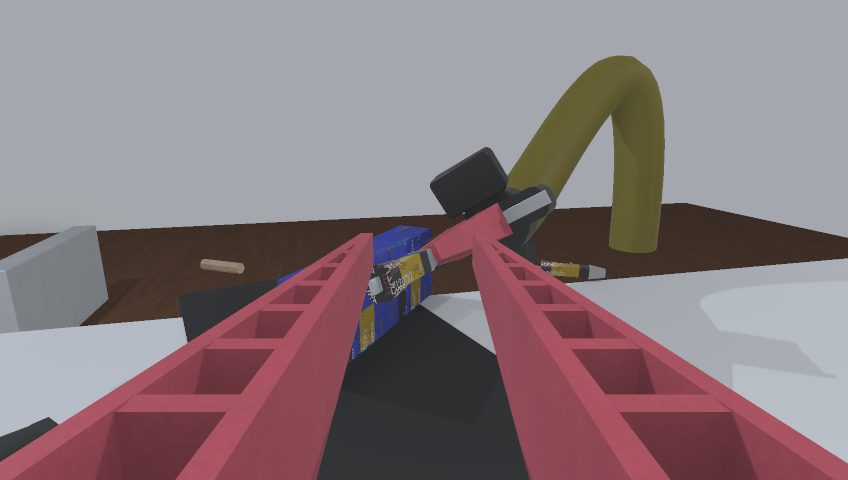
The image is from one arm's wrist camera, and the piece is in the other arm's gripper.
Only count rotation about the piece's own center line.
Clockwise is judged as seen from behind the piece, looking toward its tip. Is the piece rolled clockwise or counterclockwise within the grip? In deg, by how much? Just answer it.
13° counterclockwise
